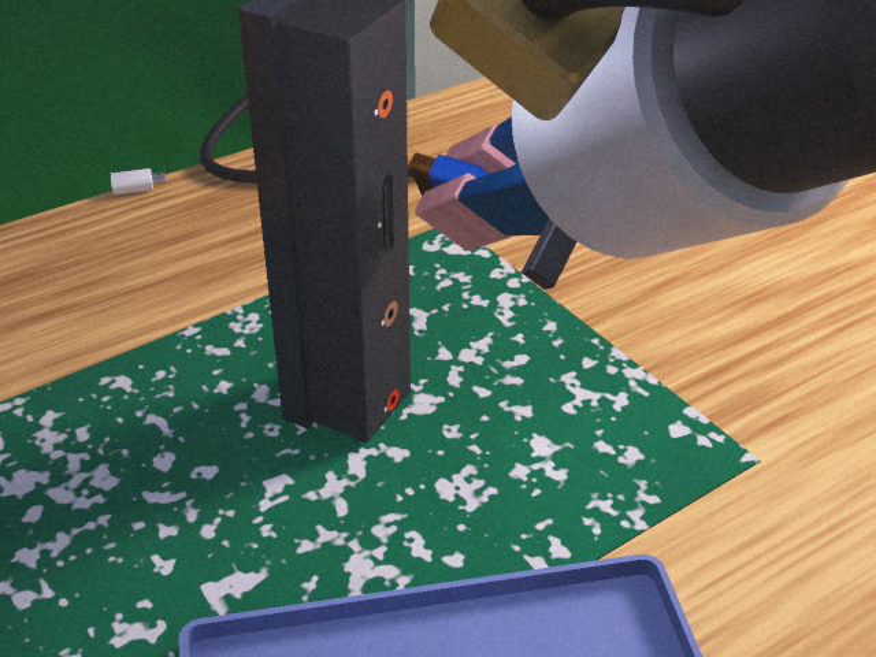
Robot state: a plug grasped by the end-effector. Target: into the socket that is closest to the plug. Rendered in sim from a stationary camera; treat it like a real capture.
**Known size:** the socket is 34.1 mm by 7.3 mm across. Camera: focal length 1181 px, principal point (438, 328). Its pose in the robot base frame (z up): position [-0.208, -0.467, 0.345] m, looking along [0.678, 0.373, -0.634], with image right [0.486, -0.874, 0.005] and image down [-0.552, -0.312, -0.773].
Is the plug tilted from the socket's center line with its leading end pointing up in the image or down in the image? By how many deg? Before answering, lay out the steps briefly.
Leading end at (423, 183)
10 mm back along its center line: (447, 190)
If it were straight, that would be at (447, 190)
The difference has a component of 0.0 px down in the image
At about 2.82 px/mm, that's 0.0 / 2.82 = 0.0 mm
Its back end leans asin(0.0 / 10) = 0° that way
So: 0 deg
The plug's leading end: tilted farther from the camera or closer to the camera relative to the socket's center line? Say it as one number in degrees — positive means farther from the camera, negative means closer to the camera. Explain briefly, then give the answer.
Leading end at (423, 183)
10 mm back along its center line: (447, 190)
If it were straight, that would be at (447, 190)
The difference has a component of 0.0 px farther from the camera
At about 1.12 px/mm, that's 0.0 / 1.12 = 0.0 mm
Its back end leans asin(0.0 / 10) = 0° that way
So: 0
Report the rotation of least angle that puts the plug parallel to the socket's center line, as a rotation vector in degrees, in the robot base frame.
[0, 0, 0]
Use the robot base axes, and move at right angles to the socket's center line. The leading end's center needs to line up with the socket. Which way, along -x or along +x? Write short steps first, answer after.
Move down in the image ≈ 15.2 mm, along [-0.60, 0.00, -0.80]
Move farther from the camera ≈ 2.4 mm, along [0.80, 0.00, -0.60]
x: 15.2 × -0.6 + 2.4 × 0.8 = -7.2 mm
So: -x
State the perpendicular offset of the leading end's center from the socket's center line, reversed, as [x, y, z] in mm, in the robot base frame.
[-7.2, 0.0, -13.5]
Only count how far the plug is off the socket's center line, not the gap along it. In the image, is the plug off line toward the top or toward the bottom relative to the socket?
Toward the top
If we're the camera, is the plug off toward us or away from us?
toward us
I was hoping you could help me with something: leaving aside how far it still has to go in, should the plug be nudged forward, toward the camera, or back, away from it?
back
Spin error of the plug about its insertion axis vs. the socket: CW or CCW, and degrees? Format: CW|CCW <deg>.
CCW 28
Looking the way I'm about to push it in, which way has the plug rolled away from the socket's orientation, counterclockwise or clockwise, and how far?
Counterclockwise, 28°.
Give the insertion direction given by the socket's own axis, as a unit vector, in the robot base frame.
[0.00, 1.00, 0.00]
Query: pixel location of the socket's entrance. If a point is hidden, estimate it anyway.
(388, 216)
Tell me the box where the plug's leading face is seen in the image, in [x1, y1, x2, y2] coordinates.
[408, 152, 436, 212]
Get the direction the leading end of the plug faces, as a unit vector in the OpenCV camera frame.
[-0.87, -0.31, 0.37]
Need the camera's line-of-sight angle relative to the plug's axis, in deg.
65 deg
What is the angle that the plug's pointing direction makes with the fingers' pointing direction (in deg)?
47 deg
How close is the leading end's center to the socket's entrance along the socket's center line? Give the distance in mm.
10.6 mm
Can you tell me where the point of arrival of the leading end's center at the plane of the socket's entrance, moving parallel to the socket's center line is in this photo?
(397, 175)
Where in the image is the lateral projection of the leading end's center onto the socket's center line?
(413, 224)
